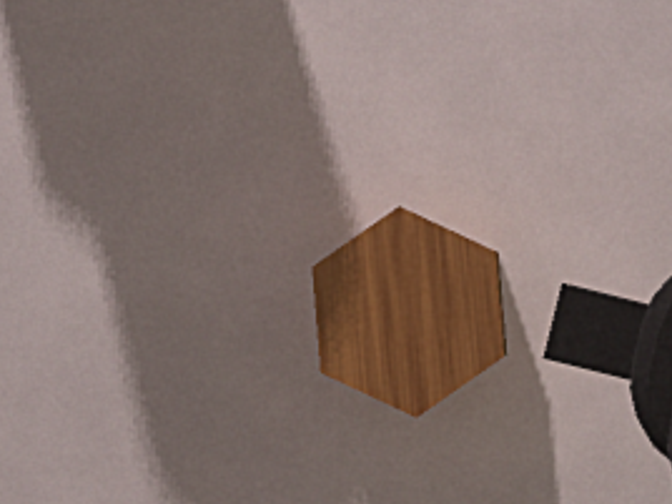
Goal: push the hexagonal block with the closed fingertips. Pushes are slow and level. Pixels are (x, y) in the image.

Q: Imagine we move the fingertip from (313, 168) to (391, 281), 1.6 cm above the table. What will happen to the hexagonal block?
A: It slides along with almost no turn.
